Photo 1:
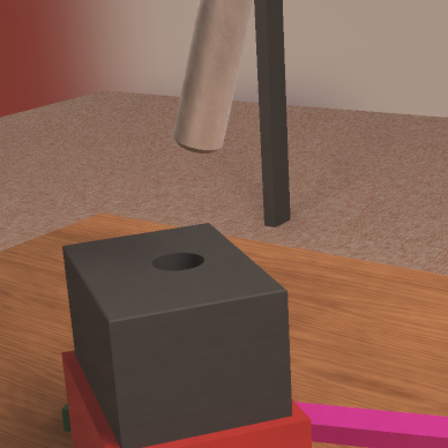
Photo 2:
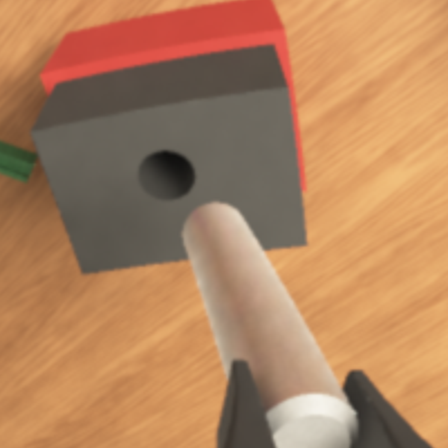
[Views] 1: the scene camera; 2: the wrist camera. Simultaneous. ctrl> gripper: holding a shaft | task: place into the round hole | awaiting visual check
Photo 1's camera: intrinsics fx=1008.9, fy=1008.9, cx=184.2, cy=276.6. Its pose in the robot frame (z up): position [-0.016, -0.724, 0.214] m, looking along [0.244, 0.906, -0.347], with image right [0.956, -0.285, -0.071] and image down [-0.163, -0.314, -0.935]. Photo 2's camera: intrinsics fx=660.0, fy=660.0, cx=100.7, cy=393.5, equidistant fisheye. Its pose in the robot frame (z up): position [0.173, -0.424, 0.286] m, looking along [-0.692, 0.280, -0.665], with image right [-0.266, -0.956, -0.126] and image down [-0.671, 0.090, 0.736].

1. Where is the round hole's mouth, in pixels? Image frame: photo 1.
(178, 261)

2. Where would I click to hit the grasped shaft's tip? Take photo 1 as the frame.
(196, 146)

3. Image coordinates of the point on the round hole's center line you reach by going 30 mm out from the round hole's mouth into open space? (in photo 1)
(171, 180)

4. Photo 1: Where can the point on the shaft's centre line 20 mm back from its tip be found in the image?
(208, 88)

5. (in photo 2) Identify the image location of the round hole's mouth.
(166, 175)

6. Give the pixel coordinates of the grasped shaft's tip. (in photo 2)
(213, 231)

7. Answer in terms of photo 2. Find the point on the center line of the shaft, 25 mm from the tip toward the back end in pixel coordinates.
(230, 266)

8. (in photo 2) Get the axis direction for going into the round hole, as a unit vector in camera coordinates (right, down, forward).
[0.13, -0.74, 0.67]

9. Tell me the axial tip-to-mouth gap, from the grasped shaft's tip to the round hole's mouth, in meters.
0.045

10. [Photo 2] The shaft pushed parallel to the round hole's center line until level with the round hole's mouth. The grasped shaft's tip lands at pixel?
(212, 154)

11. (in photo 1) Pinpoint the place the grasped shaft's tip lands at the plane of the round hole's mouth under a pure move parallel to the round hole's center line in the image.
(205, 273)

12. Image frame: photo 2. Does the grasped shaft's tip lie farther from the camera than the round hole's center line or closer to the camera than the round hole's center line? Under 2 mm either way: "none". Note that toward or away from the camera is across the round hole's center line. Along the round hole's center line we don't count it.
Closer

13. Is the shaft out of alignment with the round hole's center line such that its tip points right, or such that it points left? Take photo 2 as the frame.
Left

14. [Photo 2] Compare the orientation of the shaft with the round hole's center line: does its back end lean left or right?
Right

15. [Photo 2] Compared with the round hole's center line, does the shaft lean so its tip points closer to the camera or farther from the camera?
Farther

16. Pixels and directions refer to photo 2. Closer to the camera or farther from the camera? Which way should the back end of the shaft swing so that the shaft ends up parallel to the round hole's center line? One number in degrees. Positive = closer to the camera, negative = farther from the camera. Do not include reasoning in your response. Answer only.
-14

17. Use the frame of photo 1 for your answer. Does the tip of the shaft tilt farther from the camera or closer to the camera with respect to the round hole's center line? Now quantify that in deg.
7° farther

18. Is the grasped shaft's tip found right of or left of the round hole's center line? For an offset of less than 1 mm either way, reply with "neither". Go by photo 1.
Right

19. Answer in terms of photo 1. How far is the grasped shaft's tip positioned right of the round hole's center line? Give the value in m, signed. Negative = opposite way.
+0.009
